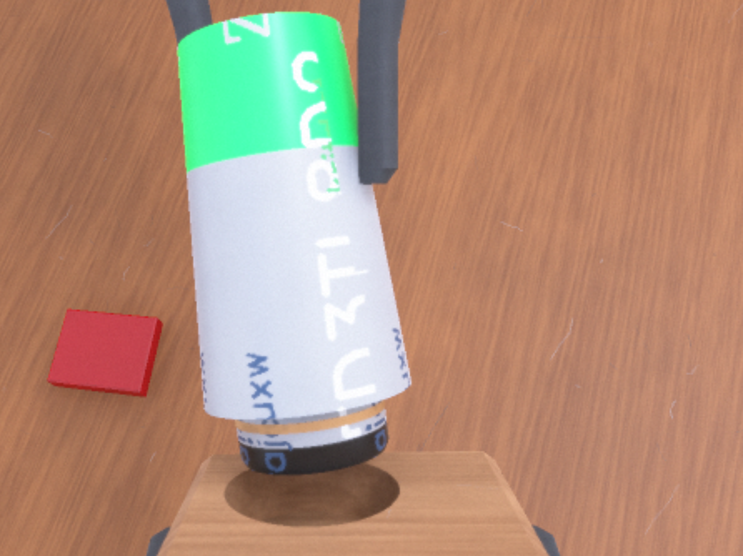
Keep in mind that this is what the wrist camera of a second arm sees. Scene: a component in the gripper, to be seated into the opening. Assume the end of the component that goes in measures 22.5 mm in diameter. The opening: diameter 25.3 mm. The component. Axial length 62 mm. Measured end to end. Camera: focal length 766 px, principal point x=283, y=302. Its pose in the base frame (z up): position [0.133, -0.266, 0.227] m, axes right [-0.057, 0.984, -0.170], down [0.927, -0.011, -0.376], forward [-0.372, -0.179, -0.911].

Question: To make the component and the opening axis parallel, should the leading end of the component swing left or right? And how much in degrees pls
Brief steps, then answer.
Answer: Leading end at x=315, y=452
50 mm back along its center line: x=270, y=120
If it were straight, that would be at x=303, y=113
The difference has a component of 34.4 px left
At about 6.94 px/mm, that's 34.4 / 6.94 = 5.0 mm
Its back end leans asin(5.0 / 50) = 6° that way, so its leading end points right
Answer: 6° left

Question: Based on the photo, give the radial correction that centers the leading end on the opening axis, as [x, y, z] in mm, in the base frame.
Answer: [2.9, 0.1, 4.8]

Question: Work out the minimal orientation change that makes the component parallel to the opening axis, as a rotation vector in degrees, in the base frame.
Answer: [-3, 4, -5]

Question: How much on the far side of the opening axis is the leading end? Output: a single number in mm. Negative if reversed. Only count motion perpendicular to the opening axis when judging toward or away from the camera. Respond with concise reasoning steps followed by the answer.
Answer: Leading end at x=315, y=452, opening at x=311, y=488
Gap along the axis ≈ 3.3 mm
Pushed straight in, it lands at x=316, y=473
Its miss has a component of 14.4 px away from the camera
Scale that way ≈ 2.59 px/mm
Offset = 14.4 / 2.59 = 5.6 mm
Answer: 5.6

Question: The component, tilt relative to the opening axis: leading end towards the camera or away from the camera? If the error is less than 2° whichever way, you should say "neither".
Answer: Towards

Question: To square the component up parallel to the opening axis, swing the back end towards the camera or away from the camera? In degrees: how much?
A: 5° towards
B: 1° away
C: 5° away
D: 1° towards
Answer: A

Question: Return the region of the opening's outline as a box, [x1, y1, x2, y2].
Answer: [224, 457, 399, 526]

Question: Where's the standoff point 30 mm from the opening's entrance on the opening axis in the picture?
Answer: x=304, y=282

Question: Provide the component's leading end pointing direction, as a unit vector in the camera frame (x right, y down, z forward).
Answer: [0.14, 0.99, 0.07]

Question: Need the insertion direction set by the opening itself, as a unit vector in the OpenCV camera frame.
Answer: [0.04, 0.99, 0.15]
